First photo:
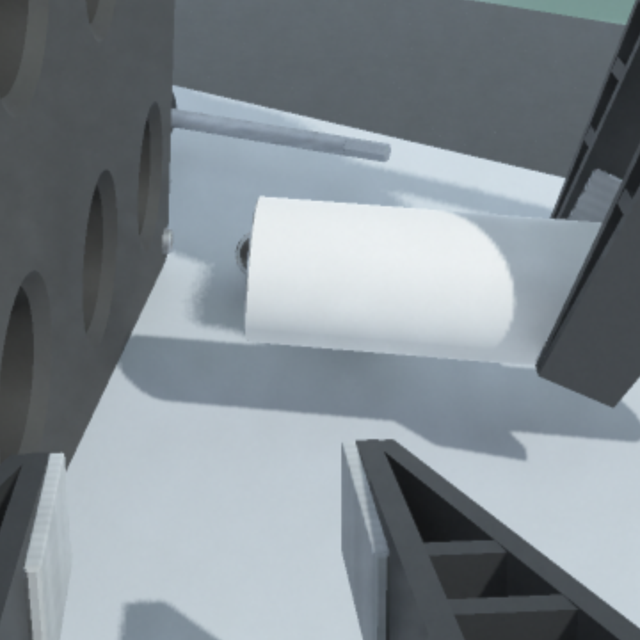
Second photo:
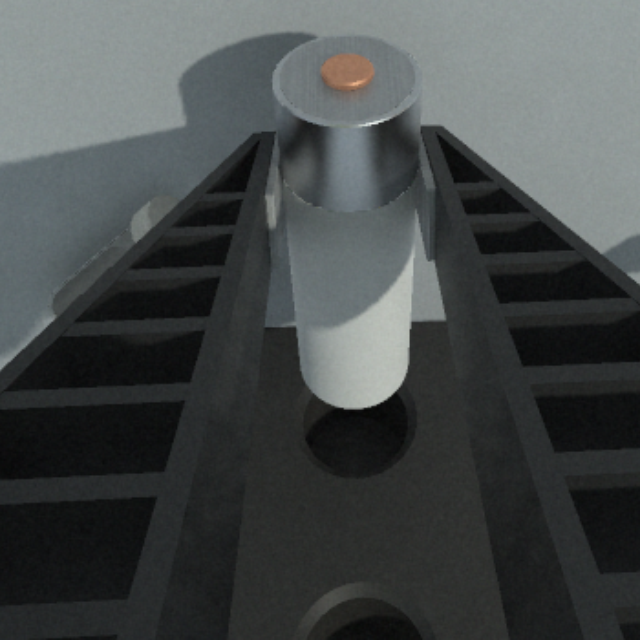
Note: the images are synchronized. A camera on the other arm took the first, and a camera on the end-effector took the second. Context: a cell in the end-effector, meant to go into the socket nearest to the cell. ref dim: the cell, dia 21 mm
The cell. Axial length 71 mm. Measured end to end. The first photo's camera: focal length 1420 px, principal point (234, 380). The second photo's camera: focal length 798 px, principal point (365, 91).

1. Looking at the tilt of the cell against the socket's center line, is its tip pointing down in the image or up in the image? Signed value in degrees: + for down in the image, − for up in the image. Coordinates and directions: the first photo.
0
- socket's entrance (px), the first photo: (100, 259)
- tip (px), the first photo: (251, 269)
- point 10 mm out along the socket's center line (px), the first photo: (168, 265)
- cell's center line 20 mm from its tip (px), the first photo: (390, 280)
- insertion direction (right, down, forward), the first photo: [-0.99, -0.09, 0.08]
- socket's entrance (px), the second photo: (355, 416)
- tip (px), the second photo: (354, 359)
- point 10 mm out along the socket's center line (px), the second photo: (354, 391)
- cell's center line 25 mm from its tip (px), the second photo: (352, 278)
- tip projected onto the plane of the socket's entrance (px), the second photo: (355, 418)
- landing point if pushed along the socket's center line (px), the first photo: (100, 257)
